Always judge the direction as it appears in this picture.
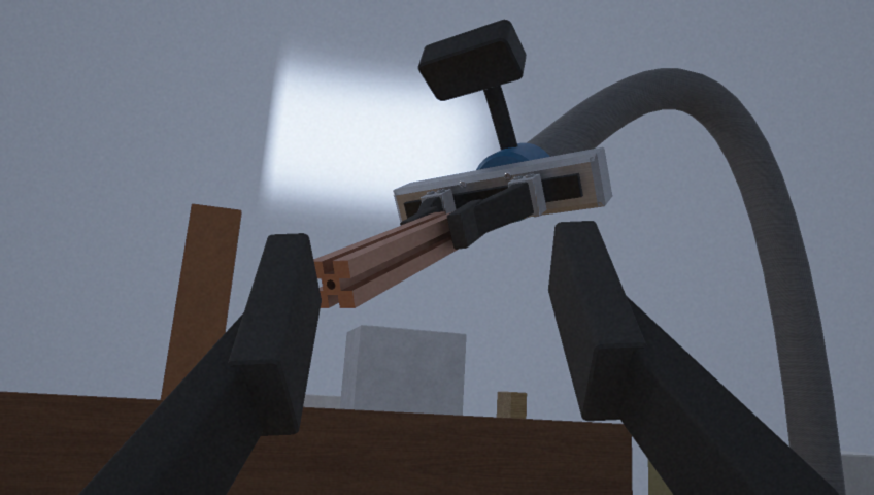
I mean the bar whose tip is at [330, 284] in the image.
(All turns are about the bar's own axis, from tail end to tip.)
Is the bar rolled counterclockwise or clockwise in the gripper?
Clockwise
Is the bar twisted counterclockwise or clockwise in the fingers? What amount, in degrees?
Clockwise, 5 degrees
